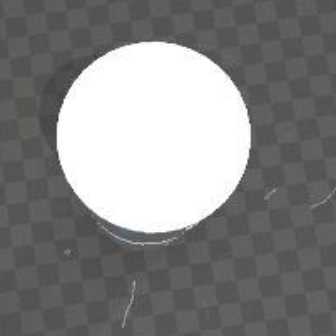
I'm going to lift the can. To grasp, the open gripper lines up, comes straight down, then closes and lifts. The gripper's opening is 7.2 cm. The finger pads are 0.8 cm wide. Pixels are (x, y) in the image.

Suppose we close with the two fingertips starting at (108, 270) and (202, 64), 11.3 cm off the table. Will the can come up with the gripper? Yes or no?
Yes
